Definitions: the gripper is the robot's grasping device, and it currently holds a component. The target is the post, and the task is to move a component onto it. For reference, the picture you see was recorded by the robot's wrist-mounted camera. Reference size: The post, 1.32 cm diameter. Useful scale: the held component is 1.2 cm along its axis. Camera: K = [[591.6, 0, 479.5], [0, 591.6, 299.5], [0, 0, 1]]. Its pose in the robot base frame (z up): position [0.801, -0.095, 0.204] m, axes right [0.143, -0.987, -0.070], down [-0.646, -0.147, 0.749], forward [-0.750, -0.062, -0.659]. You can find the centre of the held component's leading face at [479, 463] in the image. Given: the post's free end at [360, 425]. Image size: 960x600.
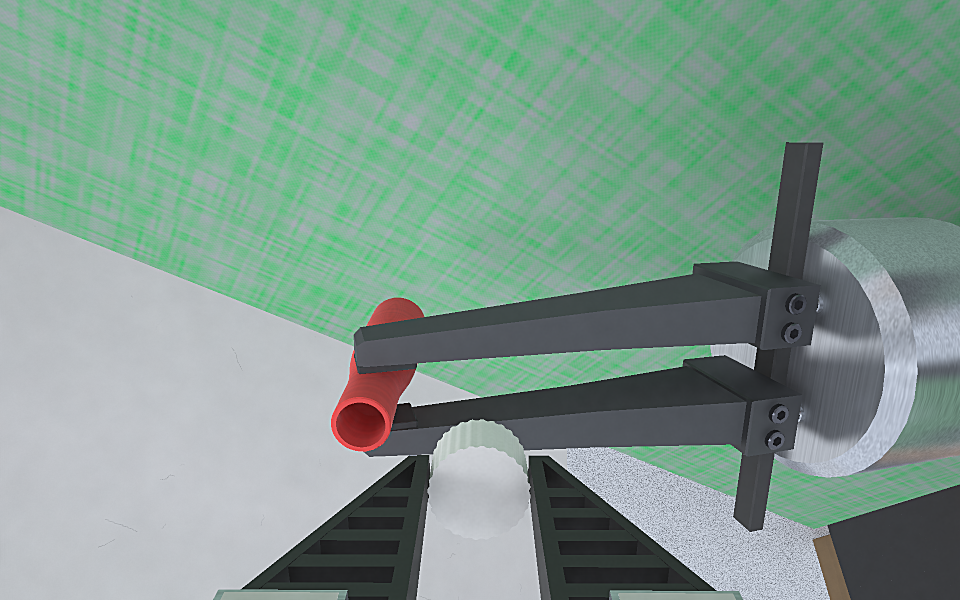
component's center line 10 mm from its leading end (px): [479, 488]
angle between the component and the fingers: 6.7°
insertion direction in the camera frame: [-0.02, -0.26, 0.96]
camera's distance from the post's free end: 13.6 cm
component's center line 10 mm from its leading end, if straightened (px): [480, 490]
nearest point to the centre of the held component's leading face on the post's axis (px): [351, 449]
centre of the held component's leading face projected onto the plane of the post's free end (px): [478, 438]

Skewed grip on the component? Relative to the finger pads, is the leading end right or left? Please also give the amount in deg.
0.0°

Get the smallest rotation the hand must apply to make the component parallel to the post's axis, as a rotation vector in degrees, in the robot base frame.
[1, -3, -1]

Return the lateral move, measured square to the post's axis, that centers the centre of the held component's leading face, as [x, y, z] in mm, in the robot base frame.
[-0.5, 26.1, 0.3]

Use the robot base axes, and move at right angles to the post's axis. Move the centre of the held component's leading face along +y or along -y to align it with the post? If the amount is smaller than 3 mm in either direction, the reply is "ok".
+y

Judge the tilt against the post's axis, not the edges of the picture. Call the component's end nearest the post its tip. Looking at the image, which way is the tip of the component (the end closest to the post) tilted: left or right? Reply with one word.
right

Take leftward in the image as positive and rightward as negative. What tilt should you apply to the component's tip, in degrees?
1.7°

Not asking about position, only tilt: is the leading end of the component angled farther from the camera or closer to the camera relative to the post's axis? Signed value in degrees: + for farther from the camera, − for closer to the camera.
2.7

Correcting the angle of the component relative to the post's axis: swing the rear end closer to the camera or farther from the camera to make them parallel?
farther

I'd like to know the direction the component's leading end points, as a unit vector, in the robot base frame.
[-0.60, -0.03, -0.80]
